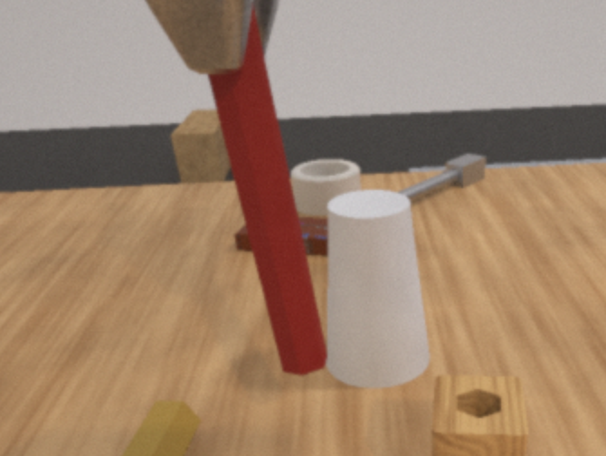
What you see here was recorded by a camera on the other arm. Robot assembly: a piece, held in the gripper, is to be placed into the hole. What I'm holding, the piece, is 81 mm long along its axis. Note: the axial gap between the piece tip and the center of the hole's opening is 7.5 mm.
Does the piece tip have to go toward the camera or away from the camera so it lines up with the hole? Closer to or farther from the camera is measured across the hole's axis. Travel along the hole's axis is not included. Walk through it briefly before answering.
Tip at (305, 364), hole at (478, 403)
Gap along the axis ≈ 7.5 mm
Pushed straight in, it lands at (309, 391)
Its miss has a component of 19.4 px away from the camera
Scale that way ≈ 2.54 px/mm
Offset = 19.4 / 2.54 = 7.6 mm
Answer: toward
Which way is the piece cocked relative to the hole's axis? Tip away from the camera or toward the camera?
toward
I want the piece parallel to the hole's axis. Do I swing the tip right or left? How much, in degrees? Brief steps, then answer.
Tip at (305, 364)
50 mm back along its center line: (252, 133)
If it were straight, that would be at (274, 136)
The difference has a component of 26.7 px left
At about 5.38 px/mm, that's 26.7 / 5.38 = 5.0 mm
Its rear end leans asin(5.0 / 50) = 6° that way, so its tip points right
Answer: left, 6 degrees
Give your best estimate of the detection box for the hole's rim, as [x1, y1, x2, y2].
[456, 389, 501, 417]
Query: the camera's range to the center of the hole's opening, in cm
14.6 cm
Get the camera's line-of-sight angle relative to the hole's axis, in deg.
54 degrees
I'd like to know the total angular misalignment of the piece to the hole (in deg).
8 degrees
